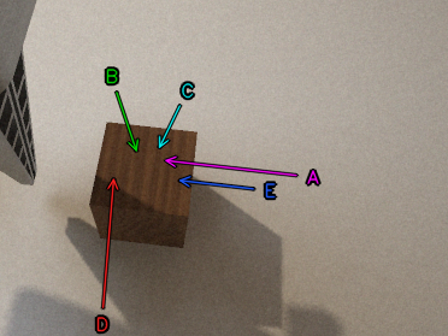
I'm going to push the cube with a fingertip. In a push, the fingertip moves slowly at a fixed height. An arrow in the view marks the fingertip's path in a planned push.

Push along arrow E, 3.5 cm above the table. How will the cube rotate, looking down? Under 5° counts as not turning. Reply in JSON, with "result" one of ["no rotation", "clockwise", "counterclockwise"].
{"result": "no rotation"}
